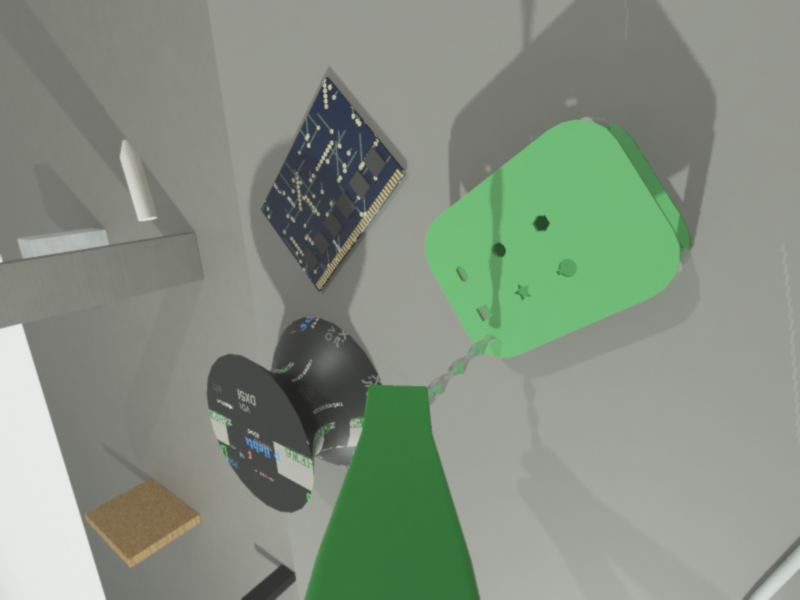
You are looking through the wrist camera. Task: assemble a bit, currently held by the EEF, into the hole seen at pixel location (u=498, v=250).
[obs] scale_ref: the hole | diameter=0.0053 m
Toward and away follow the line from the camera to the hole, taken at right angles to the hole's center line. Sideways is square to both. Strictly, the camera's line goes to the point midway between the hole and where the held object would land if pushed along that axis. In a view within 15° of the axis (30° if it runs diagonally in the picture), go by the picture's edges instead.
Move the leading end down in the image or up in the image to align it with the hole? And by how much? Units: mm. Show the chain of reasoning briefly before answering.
Leading end at (491, 337), hole at (498, 250)
Gap along the axis ≈ 2.3 mm
Pushed straight in, it lands at (494, 335)
Its miss has a component of 72.8 px down in the image
Scale that way ≈ 2.77 px/mm
Offset = 72.8 / 2.77 = 26.3 mm
Answer: Up, 26.3 mm
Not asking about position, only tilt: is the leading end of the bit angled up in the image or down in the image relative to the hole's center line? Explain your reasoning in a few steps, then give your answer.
Leading end at (491, 337)
30 mm back along its center line: (447, 378)
If it were straight, that would be at (448, 367)
The difference has a component of 10.1 px down in the image
At about 3.12 px/mm, that's 10.1 / 3.12 = 3.2 mm
Its rear end leans asin(3.2 / 30) = 6° that way, so its leading end points up in the image
Answer: Up
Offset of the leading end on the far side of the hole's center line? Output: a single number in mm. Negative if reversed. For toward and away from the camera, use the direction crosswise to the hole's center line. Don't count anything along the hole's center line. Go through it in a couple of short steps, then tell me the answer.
Leading end at (491, 337), hole at (498, 250)
Gap along the axis ≈ 2.3 mm
Pushed straight in, it lands at (494, 335)
Its miss has a component of 45.4 px away from the camera
Scale that way ≈ 2.4 px/mm
Offset = 45.4 / 2.4 = 18.9 mm
Answer: 18.9
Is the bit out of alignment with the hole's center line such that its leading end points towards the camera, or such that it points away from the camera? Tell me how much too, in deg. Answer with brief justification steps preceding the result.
Leading end at (491, 337)
30 mm back along its center line: (447, 378)
If it were straight, that would be at (448, 367)
The difference has a component of 6.7 px away from the camera
At about 2.35 px/mm, that's 6.7 / 2.35 = 2.9 mm
Its rear end leans asin(2.9 / 30) = 6° that way, so its leading end points towards the camera
Answer: Towards, 6°
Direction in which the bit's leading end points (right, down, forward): [0.62, -0.39, 0.68]
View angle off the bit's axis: 41°
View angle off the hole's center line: 29°
